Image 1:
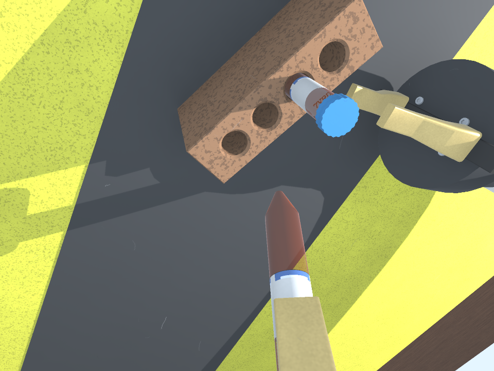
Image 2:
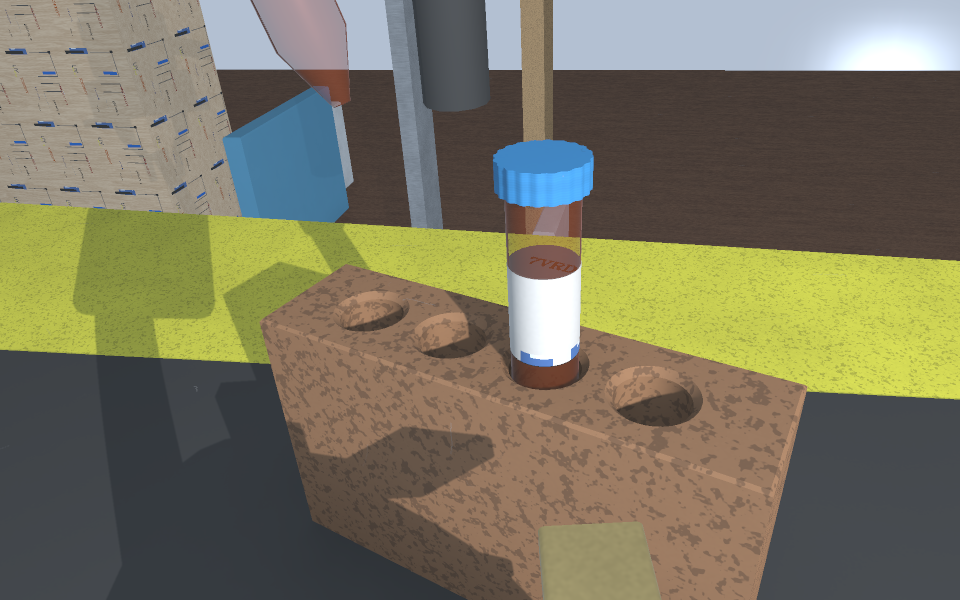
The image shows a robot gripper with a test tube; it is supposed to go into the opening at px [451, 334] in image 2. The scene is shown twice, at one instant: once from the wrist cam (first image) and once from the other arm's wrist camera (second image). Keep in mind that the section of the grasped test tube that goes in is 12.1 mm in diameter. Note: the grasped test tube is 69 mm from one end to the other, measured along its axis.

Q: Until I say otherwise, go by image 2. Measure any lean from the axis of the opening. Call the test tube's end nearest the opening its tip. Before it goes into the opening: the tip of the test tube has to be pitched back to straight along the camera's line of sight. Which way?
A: Away from the lens

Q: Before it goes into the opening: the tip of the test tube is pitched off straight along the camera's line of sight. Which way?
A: Toward the lens

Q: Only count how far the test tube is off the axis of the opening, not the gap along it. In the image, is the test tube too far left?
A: Yes

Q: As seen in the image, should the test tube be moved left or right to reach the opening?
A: Right

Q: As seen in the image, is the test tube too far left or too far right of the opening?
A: Too far left

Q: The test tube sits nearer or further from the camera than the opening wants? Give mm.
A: Further, 6.1 mm.

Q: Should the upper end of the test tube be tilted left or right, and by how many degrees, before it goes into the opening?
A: Right, 17 degrees
